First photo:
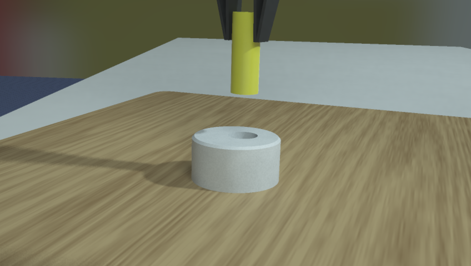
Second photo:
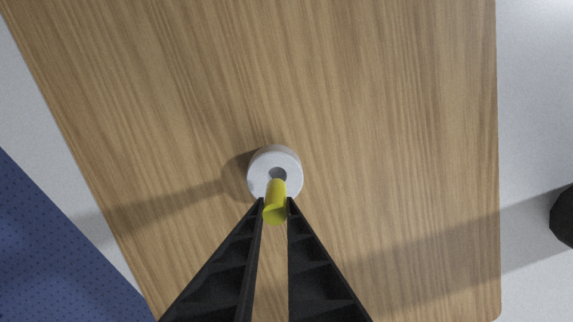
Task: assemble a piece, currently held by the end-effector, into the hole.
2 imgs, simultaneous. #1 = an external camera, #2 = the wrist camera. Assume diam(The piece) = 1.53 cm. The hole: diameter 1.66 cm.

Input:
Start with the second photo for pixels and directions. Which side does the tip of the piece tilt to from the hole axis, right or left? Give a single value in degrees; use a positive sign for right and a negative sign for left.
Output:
0
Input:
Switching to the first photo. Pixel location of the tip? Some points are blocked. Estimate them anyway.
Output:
(244, 92)
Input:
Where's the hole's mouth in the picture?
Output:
(242, 135)
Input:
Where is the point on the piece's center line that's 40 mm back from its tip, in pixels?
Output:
(246, 18)
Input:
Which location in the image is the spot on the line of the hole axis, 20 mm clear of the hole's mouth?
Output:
(244, 100)
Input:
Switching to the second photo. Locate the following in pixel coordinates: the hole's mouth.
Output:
(277, 176)
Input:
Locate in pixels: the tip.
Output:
(276, 187)
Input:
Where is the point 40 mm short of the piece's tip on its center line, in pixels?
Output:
(274, 212)
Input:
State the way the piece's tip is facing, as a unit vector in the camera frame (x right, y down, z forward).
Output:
[-0.01, -0.31, 0.95]
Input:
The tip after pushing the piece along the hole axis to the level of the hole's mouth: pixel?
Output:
(277, 176)
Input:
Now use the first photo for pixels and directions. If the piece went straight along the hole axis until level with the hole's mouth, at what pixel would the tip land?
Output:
(242, 135)
